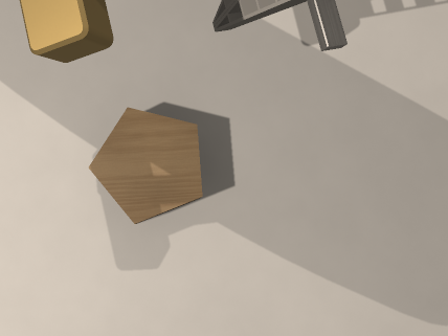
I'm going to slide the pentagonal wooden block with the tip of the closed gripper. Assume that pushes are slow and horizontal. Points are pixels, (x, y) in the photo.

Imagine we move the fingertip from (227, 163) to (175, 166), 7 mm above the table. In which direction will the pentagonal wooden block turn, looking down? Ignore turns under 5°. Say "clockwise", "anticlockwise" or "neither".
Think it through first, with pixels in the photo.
In the photo, it goes mostly left.
The center of mass is at (150, 166).
The push's line passes through the center of mass.
Pushing left, through the center of mass, slides it with almost no turn.
Answer: neither
